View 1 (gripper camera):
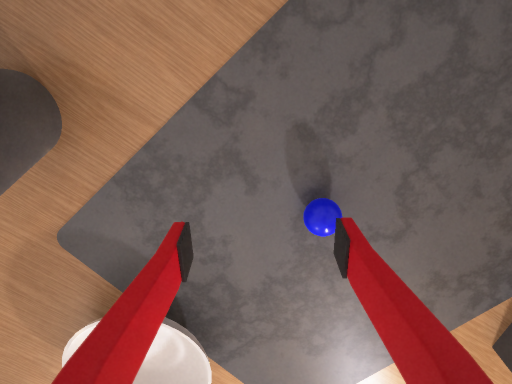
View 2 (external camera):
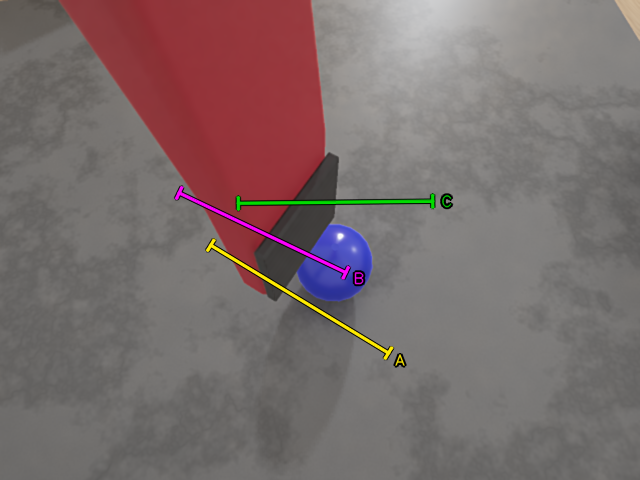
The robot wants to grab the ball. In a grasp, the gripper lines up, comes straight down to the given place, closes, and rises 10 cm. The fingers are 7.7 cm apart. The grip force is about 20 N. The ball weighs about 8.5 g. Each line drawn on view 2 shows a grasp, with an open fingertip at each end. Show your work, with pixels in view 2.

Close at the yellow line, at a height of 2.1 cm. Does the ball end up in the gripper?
Open fingertips: (210, 245) and (388, 353)
Way in: clear.
The fingers overlap it by 0.5 cm from their tips.
They only catch its edge, so the first finger pushes it aside.
Answer: No.
